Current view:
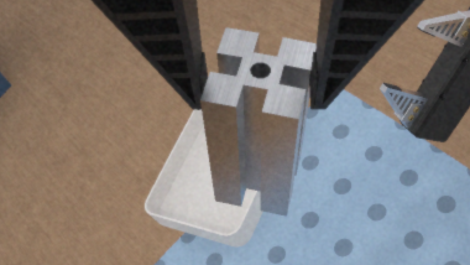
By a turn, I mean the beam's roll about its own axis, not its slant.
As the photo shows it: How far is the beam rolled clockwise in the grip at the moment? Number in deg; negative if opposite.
13
